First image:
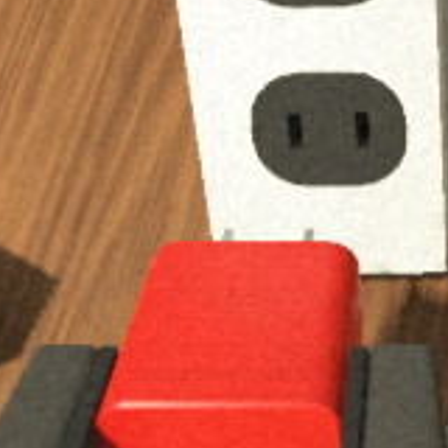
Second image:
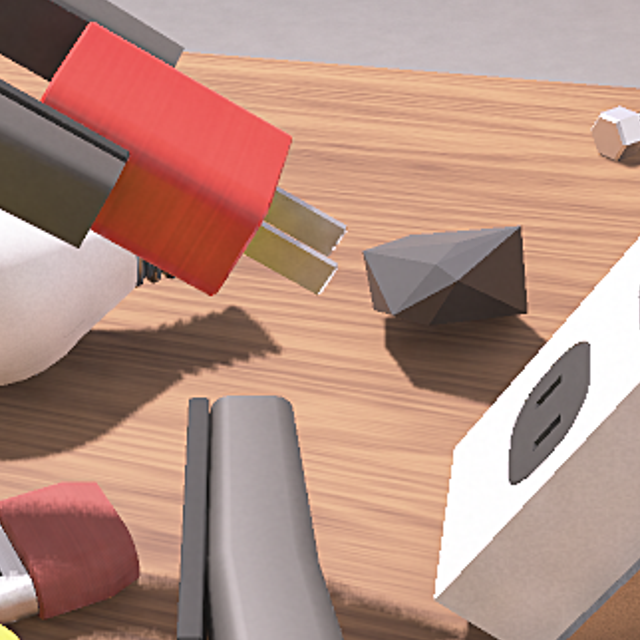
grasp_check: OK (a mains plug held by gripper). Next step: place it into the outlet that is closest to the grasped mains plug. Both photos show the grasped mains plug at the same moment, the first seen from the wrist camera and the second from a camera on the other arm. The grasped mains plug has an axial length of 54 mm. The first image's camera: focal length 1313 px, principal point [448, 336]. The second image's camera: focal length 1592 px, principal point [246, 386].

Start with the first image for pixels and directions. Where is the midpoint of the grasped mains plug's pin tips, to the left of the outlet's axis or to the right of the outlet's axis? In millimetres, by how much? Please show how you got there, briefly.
Leading end at [271, 244], outlet at [328, 131]
Gap along the axis ≈ 44.2 mm
Pushed straight in, it lands at [306, 130]
Its miss has a component of 21.9 px left
Scale that way ≈ 5.38 px/mm
Offset = 21.9 / 5.38 = 4.1 mm
So: left, 4.1 mm
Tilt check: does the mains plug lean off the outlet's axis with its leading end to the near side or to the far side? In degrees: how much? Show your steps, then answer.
Leading end at [271, 244]
30 mm back along its center line: [247, 355]
If it were straight, that would be at [239, 348]
The difference has a component of 3.9 px to the far side
At about 5.8 px/mm, that's 3.9 / 5.8 = 0.7 mm
Its back end leans asin(0.7 / 30) = 1° that way, so its leading end points to the near side
So: near side, 1°
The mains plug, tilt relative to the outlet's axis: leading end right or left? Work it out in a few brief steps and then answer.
Leading end at [271, 244]
30 mm back along its center line: [247, 355]
If it were straight, that would be at [239, 348]
The difference has a component of 10.0 px right
At about 7.19 px/mm, that's 10.0 / 7.19 = 1.4 mm
Its back end leans asin(1.4 / 30) = 3° that way, so its leading end points left
So: left
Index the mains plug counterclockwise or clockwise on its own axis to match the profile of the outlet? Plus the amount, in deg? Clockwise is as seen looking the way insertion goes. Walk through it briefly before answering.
Across its leading end, its midline runs from [226, 244] to [315, 244]
Matched to the outlet, that would run from [226, 246] to [315, 243]
So it's rolled about 2° clockwise
So: counterclockwise, 2°
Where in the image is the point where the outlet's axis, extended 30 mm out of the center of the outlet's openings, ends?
[308, 205]
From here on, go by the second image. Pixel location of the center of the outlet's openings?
[547, 411]
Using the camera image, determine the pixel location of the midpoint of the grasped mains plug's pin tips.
[334, 260]
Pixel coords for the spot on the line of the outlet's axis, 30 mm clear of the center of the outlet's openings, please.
[400, 319]
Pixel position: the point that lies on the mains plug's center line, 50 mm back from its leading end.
[70, 112]
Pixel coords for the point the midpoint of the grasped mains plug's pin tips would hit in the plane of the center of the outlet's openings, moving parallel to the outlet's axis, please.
[549, 397]
